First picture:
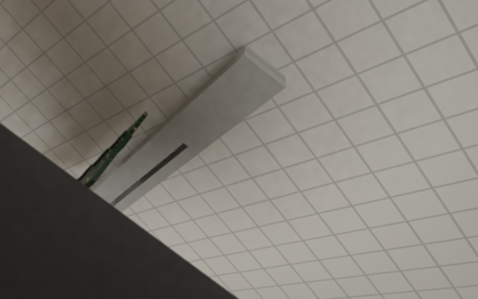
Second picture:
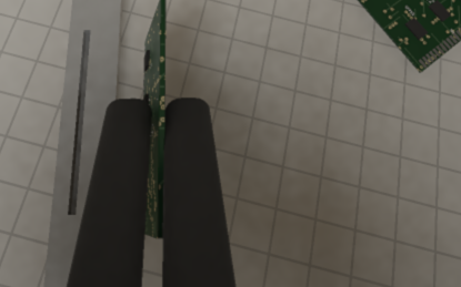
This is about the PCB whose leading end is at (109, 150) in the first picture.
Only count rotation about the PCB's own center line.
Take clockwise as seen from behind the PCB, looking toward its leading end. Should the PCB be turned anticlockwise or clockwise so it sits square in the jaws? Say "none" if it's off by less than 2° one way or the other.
none
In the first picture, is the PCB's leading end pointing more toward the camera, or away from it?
away
